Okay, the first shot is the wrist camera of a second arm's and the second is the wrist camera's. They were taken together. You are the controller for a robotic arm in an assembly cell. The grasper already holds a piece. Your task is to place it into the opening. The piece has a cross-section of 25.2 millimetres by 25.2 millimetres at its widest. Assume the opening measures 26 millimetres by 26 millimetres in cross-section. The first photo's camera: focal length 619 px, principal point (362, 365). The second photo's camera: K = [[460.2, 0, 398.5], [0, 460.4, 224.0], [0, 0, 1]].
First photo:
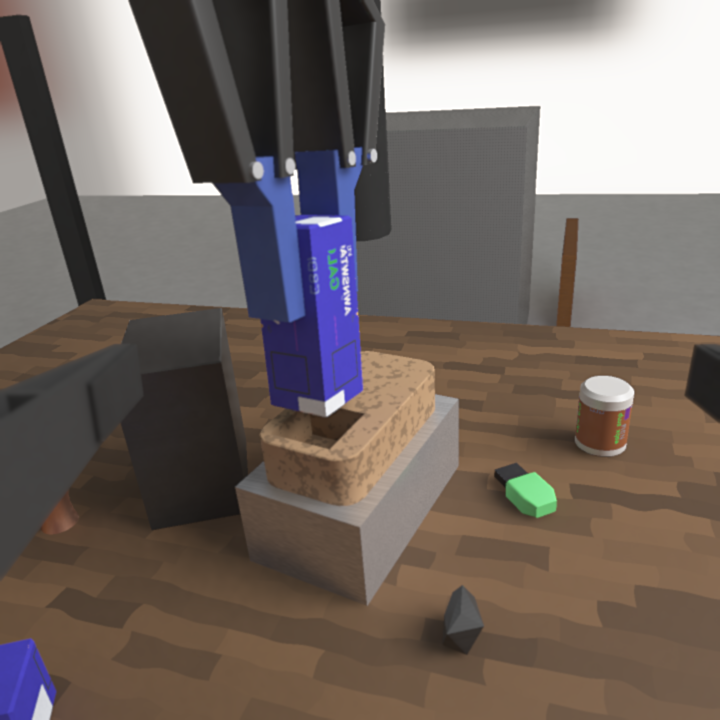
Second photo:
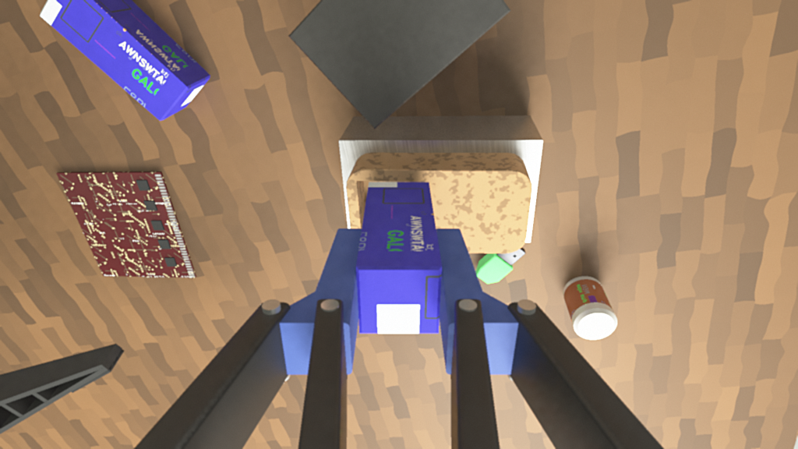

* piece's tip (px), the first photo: (317, 399)
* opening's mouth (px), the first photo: (318, 423)
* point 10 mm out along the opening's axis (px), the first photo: (315, 400)
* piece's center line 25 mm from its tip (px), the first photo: (312, 336)
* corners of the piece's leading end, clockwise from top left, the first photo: (274, 406), (310, 383), (360, 392), (326, 417)
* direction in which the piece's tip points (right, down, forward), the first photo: [0.06, 0.93, 0.35]
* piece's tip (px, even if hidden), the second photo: (398, 208)
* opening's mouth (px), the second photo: (387, 207)
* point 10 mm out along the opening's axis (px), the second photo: (384, 218)
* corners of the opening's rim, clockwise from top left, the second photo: (356, 180), (415, 181), (416, 232), (360, 231)
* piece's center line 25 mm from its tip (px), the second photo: (398, 236)
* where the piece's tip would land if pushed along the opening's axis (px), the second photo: (400, 201)
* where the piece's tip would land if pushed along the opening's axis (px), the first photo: (319, 413)
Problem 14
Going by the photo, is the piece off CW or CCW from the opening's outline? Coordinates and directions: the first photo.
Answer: It's off 2° CW.
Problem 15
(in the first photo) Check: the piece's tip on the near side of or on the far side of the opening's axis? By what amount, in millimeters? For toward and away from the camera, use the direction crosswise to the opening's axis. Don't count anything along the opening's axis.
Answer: 6.8 mm to the far side
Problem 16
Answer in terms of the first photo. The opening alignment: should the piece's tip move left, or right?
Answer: left
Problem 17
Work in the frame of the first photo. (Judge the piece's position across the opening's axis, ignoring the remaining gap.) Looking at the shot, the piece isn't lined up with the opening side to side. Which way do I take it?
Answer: Left
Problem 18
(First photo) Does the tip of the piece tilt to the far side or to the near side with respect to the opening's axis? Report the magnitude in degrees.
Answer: 6° to the near side
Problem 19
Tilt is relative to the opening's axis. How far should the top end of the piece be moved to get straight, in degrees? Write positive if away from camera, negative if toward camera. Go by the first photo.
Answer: -6°
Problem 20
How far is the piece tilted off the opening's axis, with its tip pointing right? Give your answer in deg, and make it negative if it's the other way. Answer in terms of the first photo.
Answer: -1
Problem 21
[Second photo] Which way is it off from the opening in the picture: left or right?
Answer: Right
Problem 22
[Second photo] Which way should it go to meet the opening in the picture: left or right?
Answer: Left
